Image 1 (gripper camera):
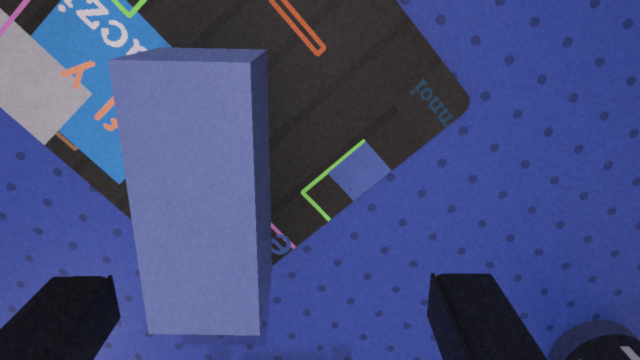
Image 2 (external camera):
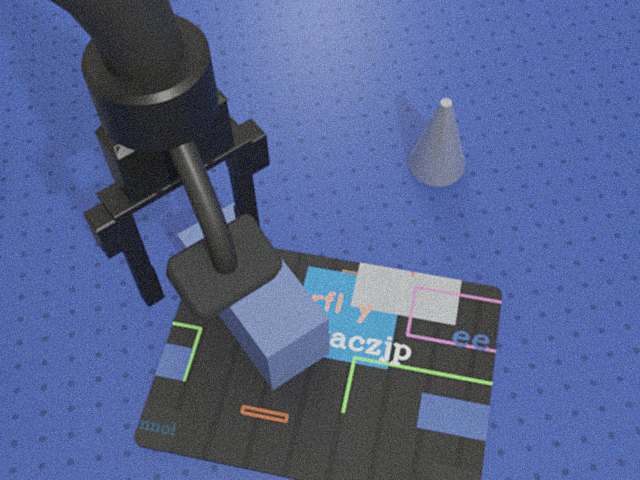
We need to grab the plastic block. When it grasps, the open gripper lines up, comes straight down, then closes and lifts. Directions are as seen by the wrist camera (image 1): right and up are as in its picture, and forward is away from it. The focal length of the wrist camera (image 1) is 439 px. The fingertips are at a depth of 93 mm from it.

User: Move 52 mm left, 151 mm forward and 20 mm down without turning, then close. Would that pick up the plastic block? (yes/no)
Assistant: yes

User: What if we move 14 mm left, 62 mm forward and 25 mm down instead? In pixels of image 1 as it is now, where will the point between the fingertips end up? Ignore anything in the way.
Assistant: (251, 319)

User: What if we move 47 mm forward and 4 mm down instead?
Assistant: (288, 269)

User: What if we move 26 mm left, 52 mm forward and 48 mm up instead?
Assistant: (210, 107)

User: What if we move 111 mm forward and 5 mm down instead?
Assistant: (298, 243)
